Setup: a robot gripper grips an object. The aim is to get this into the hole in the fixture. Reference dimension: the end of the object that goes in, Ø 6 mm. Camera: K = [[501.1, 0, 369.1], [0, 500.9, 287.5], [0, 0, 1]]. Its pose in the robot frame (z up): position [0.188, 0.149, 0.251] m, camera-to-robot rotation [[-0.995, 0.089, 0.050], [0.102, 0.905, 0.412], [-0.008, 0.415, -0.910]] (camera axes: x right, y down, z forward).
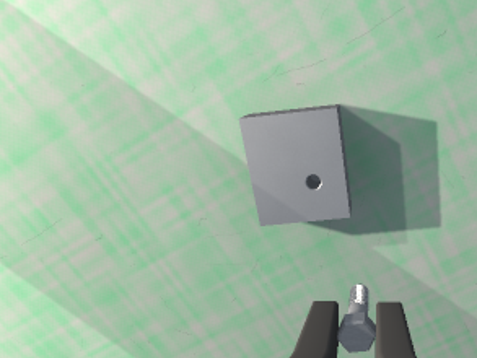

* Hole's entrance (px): (313, 182)
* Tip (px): (359, 291)
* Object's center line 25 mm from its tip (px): (356, 331)
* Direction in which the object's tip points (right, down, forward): [0.01, -0.42, 0.91]
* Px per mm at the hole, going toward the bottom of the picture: 2.2

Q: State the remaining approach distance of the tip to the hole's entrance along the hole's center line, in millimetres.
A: Unclear when looking along the axis: probably 67 to 92 mm. A side view would settle it.
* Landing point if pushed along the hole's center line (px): (364, 214)
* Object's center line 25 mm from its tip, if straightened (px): (356, 331)

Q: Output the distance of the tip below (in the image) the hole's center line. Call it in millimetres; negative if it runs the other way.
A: 15.4

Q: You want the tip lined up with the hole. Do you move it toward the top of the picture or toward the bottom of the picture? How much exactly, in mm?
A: Up, 15.4 mm

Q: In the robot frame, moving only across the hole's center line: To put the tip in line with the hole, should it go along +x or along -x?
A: +x

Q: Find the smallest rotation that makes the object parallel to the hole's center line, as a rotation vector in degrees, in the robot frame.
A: [0, 0, 0]

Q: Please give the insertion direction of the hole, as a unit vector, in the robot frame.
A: [0.00, 0.00, -1.00]

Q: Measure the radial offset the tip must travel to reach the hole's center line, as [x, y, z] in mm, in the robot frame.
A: [21.5, -17.6, 0.0]

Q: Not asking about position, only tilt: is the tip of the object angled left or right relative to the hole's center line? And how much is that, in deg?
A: 0 degrees
